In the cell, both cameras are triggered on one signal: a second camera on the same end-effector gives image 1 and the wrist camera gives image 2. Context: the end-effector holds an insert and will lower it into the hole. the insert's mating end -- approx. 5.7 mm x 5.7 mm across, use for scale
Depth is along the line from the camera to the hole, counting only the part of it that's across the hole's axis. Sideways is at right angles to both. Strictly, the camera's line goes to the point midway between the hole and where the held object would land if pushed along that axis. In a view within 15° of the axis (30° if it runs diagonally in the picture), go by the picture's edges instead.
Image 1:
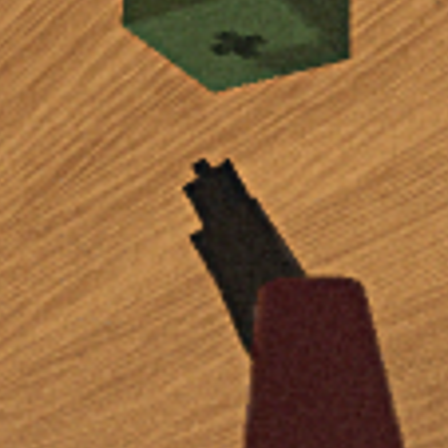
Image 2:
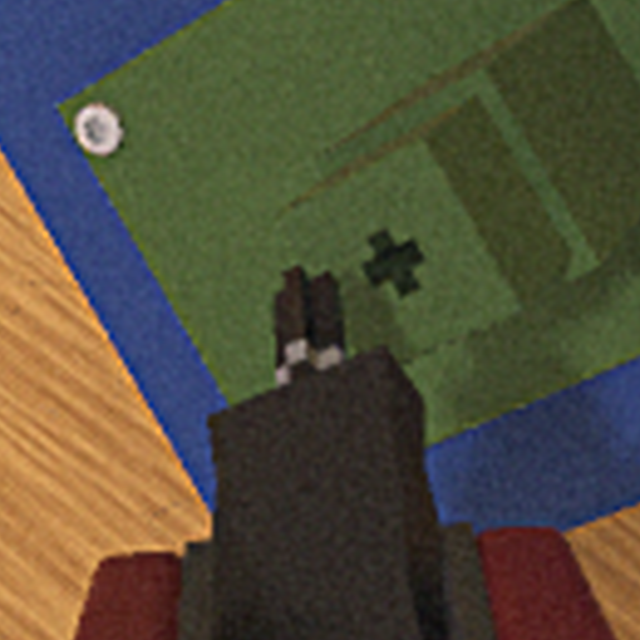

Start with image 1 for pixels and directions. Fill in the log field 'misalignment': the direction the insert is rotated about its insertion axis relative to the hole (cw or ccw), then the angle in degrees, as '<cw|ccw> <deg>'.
cw 10
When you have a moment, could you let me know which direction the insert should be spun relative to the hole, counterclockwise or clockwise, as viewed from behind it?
Counterclockwise
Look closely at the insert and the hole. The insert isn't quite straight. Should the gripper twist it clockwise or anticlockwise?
anticlockwise
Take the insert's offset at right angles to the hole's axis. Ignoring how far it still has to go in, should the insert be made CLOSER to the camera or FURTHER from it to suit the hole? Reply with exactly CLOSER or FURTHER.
CLOSER
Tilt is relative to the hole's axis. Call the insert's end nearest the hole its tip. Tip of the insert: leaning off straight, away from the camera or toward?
Away
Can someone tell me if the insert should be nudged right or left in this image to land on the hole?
It should be nudged right.
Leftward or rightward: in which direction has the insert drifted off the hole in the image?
Leftward
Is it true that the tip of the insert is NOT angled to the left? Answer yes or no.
no
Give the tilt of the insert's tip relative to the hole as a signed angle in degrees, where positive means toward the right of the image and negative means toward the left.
-20°
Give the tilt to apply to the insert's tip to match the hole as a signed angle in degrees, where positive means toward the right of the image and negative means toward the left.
+20°
